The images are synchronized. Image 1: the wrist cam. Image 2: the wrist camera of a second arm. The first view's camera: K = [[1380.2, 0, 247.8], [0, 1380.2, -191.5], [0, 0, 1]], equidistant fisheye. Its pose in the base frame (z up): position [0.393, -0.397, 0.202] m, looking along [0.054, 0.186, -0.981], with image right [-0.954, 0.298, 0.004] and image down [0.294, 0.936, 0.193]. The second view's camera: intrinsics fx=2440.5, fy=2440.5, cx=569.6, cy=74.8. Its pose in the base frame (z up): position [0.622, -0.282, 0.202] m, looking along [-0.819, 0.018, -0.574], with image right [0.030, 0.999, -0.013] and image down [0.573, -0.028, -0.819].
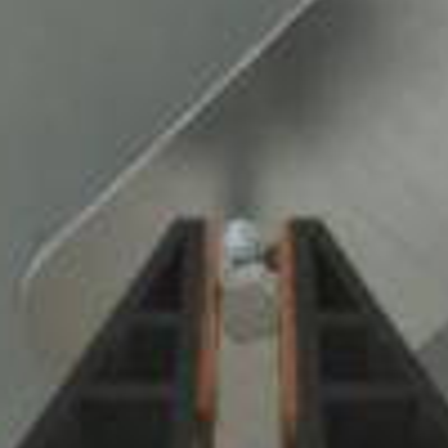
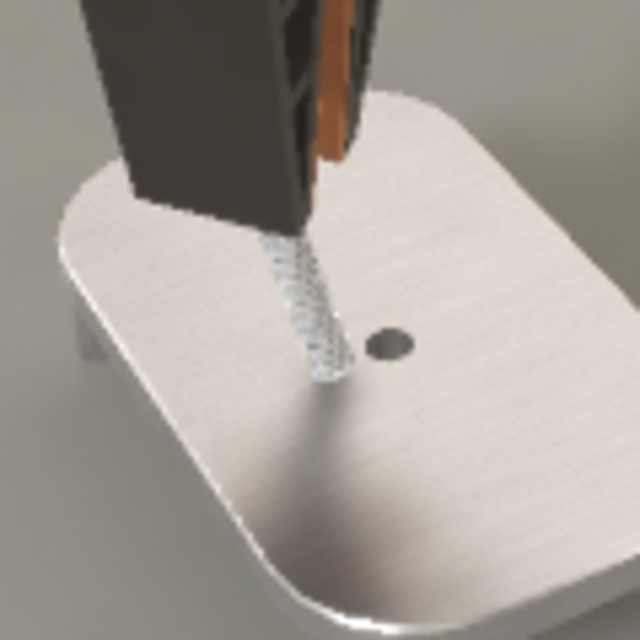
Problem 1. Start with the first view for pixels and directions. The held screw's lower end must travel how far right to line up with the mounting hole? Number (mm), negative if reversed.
+5.8

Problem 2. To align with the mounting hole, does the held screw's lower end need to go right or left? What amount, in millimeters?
Right, 5.8 mm

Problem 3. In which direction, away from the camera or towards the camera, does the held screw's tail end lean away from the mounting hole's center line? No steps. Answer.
Towards

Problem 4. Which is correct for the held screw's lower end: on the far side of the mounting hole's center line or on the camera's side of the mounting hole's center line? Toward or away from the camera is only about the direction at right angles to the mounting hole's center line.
Camera's side
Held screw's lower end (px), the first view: (240, 235)
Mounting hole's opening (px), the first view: (280, 258)
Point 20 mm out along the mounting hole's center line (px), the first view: (284, 331)
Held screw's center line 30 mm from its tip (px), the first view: (247, 291)
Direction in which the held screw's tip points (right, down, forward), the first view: [-0.03, 0.07, 1.00]
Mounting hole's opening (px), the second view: (389, 344)
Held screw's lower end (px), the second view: (334, 367)
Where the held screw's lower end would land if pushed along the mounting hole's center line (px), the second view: (334, 372)
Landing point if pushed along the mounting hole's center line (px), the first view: (240, 233)
